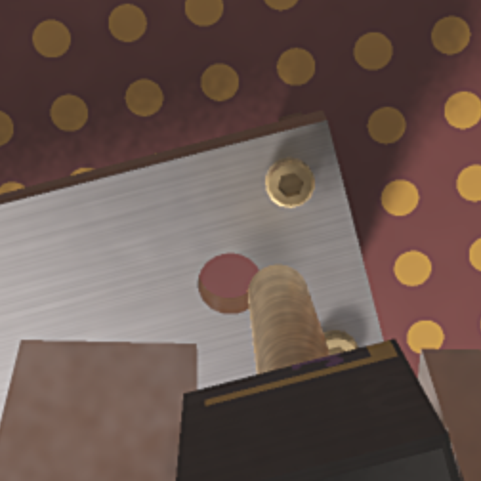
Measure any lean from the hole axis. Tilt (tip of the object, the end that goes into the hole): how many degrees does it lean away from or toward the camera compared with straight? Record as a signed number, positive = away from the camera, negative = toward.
9°
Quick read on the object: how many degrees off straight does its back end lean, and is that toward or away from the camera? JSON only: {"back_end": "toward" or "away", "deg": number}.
{"back_end": "toward", "deg": 9}
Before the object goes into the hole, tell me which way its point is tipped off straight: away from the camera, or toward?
Away
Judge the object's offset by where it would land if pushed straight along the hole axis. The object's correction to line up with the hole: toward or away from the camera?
Away
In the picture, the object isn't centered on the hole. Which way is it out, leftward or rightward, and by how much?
Rightward, 5.0 mm
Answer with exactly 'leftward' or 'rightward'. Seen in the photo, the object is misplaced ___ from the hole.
rightward
